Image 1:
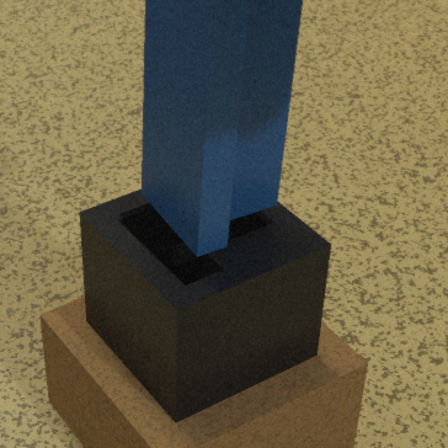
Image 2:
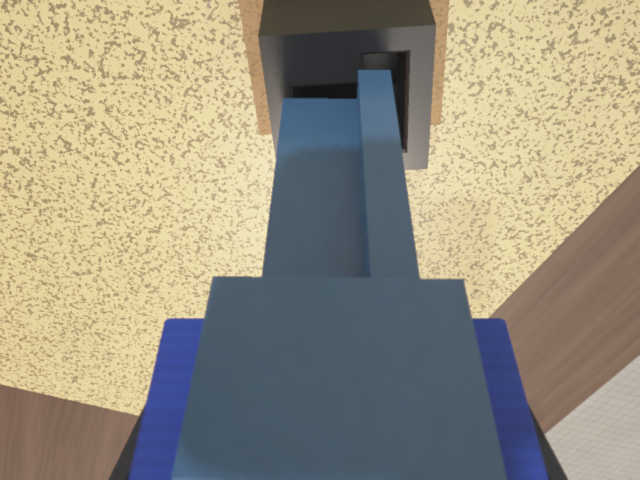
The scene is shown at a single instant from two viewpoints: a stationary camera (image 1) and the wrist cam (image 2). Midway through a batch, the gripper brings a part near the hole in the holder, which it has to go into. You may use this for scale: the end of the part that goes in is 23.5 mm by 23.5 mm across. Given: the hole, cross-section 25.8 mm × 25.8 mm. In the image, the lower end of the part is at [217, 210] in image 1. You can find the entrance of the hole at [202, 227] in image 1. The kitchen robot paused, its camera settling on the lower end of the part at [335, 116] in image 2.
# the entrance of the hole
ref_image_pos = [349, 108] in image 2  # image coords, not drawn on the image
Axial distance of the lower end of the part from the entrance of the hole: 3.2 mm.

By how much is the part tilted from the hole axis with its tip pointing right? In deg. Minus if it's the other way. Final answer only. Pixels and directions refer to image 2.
0.8
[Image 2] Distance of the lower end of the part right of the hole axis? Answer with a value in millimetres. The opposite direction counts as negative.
-3.5
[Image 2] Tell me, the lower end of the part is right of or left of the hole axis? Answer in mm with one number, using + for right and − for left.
-3.5
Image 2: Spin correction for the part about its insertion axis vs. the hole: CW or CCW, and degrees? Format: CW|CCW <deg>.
CCW 3.9
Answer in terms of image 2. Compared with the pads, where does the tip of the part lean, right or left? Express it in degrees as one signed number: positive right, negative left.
0.9
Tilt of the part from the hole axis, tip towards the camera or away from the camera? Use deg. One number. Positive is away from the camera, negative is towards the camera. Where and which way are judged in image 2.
2.0
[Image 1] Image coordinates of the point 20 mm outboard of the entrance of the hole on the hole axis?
[205, 147]
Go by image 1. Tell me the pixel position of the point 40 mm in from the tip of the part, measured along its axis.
[231, 38]
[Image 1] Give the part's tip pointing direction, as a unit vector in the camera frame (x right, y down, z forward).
[-0.02, 0.74, 0.67]
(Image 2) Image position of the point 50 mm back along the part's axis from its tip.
[335, 266]
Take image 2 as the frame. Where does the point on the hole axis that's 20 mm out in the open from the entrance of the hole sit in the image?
[353, 159]
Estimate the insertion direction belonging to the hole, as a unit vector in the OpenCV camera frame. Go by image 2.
[0.00, -0.68, 0.73]
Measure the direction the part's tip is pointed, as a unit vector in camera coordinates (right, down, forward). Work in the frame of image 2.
[0.02, -0.66, 0.75]
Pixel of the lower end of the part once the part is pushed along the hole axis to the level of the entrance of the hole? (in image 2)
[334, 108]
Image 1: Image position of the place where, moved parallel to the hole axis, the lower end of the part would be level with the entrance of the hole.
[216, 222]
